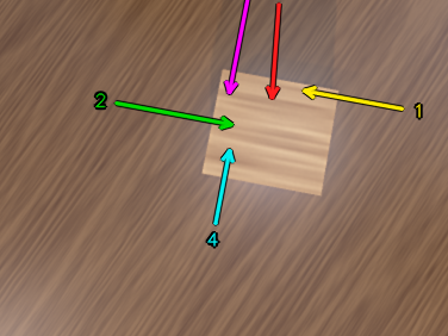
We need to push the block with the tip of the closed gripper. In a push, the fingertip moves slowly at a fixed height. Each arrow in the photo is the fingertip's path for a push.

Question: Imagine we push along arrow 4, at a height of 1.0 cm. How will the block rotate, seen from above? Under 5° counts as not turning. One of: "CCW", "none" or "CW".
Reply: CW

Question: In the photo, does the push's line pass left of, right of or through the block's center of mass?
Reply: Left of it

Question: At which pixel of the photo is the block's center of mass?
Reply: (271, 132)

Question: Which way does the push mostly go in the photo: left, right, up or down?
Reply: up

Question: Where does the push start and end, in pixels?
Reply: From (215, 223) to (229, 150)
